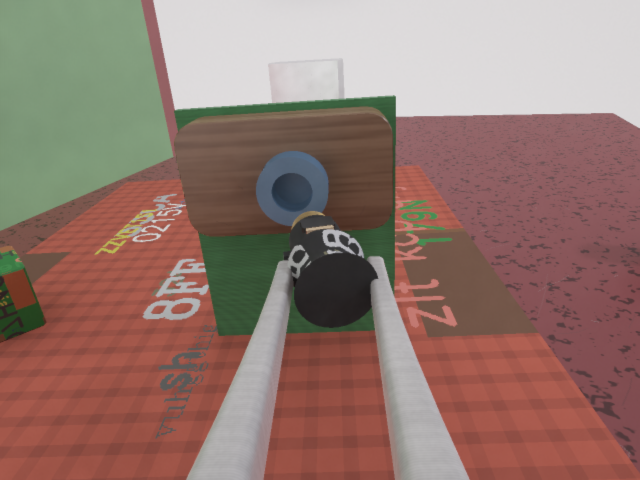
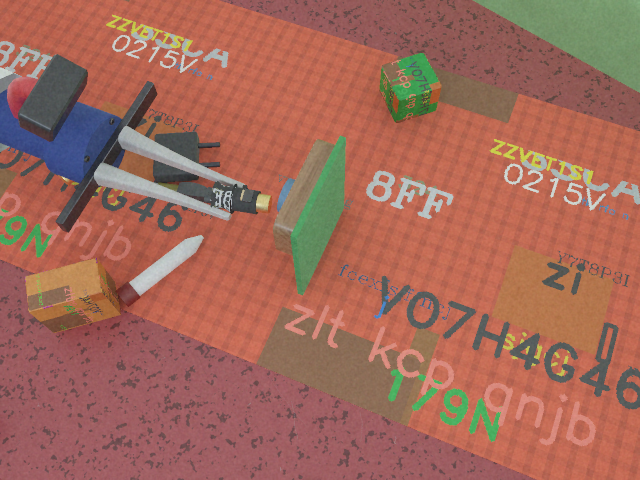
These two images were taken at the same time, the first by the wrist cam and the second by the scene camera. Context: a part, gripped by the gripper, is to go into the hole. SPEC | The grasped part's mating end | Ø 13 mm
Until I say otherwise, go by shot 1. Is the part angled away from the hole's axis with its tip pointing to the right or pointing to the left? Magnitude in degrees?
12 deg left
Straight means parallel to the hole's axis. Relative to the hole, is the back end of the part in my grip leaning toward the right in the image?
Yes
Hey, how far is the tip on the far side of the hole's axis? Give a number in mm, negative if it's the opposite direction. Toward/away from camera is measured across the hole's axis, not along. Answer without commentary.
+7.8
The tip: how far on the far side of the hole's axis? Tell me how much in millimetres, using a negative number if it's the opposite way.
+7.8
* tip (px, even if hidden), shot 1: (310, 228)
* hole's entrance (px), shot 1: (292, 192)
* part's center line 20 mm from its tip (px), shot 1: (322, 256)
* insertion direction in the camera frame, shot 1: [0.03, -0.42, 0.91]
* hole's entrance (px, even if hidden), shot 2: (284, 195)
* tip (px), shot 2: (270, 204)
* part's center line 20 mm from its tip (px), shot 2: (242, 200)
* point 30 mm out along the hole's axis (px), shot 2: (245, 180)
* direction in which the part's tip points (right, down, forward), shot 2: [0.98, 0.16, -0.11]
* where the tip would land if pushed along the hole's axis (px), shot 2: (281, 209)
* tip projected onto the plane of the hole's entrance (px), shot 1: (312, 218)
